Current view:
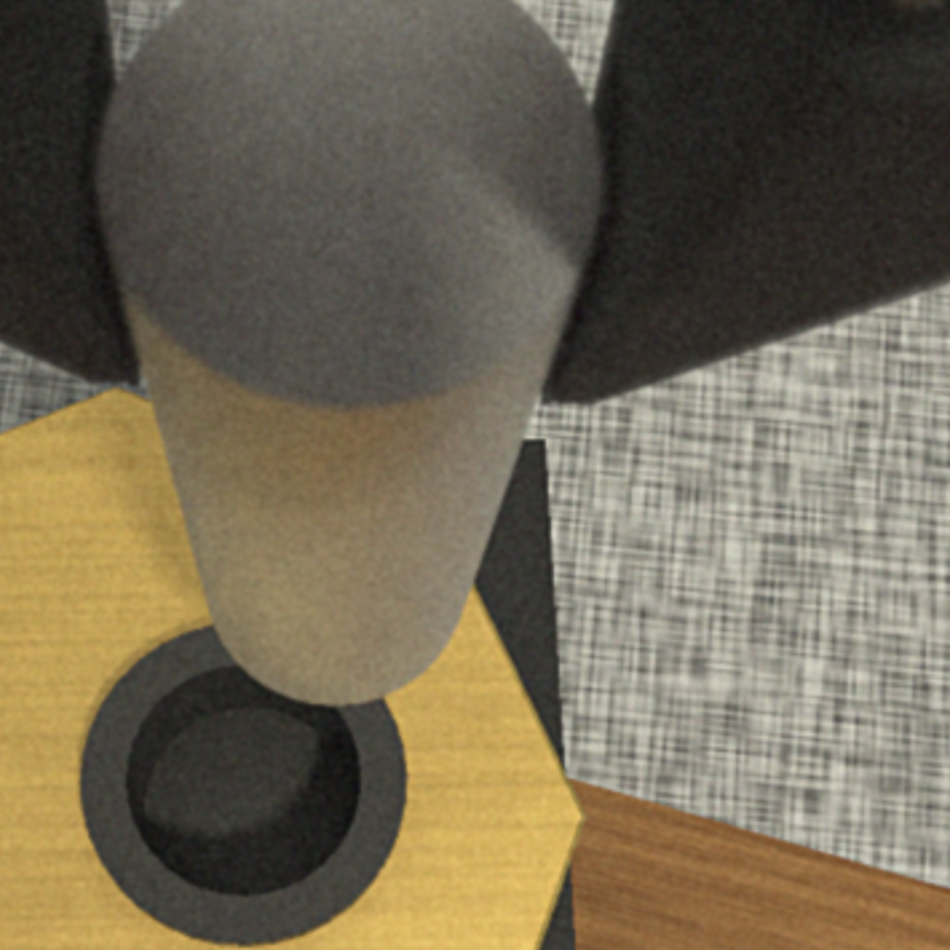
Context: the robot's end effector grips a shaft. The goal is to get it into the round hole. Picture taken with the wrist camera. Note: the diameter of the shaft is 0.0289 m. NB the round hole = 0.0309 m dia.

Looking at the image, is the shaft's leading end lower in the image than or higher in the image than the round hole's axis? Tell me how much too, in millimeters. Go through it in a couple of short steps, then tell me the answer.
Bottom at (335, 576), round hole at (243, 778)
Gap along the axis ≈ 38.4 mm
Pushed straight in, it lands at (330, 668)
Its miss has a component of 110.2 px toward the top of the picture
Scale that way ≈ 7.38 px/mm
Offset = 110.2 / 7.38 = 14.9 mm
So: 14.9 mm higher
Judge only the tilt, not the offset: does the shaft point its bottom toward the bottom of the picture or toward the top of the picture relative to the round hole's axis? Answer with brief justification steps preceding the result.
Bottom at (335, 576)
50 mm back along its center line: (341, 407)
If it were straight, that would be at (346, 376)
The difference has a component of 30.0 px toward the bottom of the picture
At about 11.63 px/mm, that's 30.0 / 11.63 = 2.6 mm
Its upper end leans asin(2.6 / 50) = 3° that way, so its bottom points toward the top of the picture
So: up
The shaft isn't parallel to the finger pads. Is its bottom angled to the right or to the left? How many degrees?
0 degrees
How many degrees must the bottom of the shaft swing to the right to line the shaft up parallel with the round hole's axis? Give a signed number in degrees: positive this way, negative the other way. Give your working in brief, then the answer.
Bottom at (335, 576)
50 mm back along its center line: (341, 407)
If it were straight, that would be at (346, 376)
The difference has a component of 5.2 px to the left
At about 12.56 px/mm, that's 5.2 / 12.56 = 0.4 mm
Its upper end leans asin(0.4 / 50) = 0° that way
So: 0
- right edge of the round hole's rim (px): (361, 778)
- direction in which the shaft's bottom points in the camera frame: [0.00, 0.18, 0.98]
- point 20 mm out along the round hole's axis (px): (237, 745)
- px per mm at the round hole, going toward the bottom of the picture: 7.5
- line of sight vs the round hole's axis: 12 degrees
